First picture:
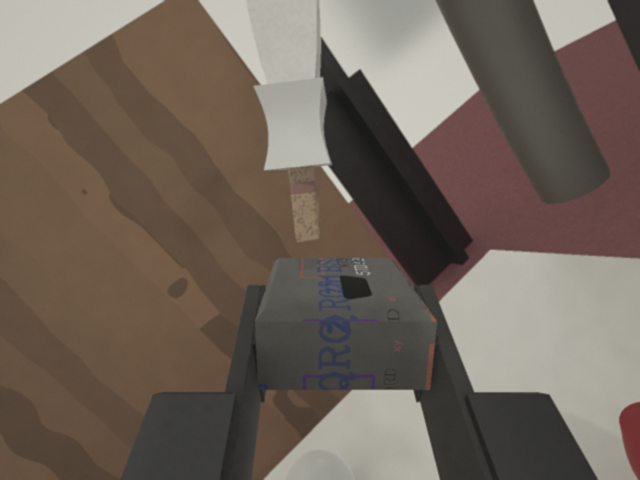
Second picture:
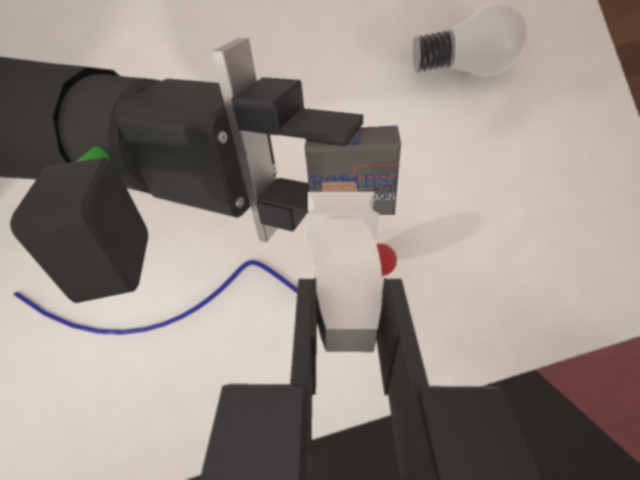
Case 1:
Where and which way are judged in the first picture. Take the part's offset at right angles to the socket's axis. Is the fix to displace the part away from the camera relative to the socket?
Yes

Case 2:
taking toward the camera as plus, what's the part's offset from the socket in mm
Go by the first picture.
+1 mm

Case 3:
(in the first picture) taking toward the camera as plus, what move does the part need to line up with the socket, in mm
-1 mm

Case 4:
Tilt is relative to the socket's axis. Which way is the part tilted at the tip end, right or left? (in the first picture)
Right

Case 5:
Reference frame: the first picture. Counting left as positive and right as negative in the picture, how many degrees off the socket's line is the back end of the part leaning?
6°

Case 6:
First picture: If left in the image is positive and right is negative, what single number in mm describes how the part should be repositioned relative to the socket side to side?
-10 mm

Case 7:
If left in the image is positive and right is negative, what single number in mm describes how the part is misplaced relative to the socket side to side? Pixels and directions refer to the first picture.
+10 mm

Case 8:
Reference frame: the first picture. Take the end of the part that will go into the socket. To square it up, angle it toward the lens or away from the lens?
Away from the lens

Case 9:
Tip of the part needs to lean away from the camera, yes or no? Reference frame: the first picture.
Yes

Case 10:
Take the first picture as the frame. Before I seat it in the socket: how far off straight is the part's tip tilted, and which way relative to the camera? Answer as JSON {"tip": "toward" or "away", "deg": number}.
{"tip": "toward", "deg": 4}
